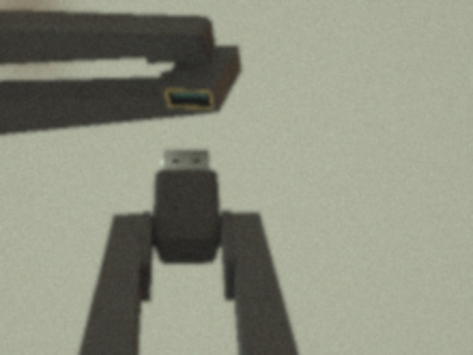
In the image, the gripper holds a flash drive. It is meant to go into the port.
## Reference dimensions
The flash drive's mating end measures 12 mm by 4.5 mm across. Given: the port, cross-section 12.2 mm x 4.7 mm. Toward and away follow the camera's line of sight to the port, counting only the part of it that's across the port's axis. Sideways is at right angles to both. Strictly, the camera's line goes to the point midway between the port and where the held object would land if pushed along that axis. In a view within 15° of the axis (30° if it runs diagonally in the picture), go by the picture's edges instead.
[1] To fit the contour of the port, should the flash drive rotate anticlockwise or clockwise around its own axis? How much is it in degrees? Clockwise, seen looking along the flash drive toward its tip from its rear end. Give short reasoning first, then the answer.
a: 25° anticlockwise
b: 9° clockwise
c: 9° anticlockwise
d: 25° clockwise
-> Across its tip, its midline runs from (163, 156) to (208, 156)
Matched to the port, that would run from (163, 159) to (208, 153)
So it's rolled about 9° clockwise
=> c
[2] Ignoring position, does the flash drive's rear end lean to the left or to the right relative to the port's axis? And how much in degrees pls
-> 16° right
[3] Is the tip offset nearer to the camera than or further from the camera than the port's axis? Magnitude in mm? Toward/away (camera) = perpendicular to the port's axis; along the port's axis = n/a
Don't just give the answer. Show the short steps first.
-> Tip at (186, 156), port at (189, 99)
Gap along the axis ≈ 13.9 mm
Pushed straight in, it lands at (202, 127)
Its miss has a component of 17.6 px further from the camera
Scale that way ≈ 2.89 px/mm
Offset = 17.6 / 2.89 = 6.1 mm
=> 6.1 mm further
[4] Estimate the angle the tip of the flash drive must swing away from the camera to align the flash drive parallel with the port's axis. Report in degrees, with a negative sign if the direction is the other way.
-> -12
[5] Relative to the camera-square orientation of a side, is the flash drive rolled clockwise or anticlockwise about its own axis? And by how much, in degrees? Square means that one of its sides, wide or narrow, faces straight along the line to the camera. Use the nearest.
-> 0°
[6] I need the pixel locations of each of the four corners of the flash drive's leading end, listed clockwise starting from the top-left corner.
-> (163, 149), (209, 148), (208, 163), (163, 163)
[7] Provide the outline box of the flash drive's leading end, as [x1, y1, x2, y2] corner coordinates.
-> [163, 148, 209, 163]
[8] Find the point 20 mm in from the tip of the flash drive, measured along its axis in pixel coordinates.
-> (186, 202)
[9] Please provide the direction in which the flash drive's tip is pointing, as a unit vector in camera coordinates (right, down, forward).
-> [-0.02, -0.59, 0.81]
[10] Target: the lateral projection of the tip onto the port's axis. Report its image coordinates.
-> (171, 127)
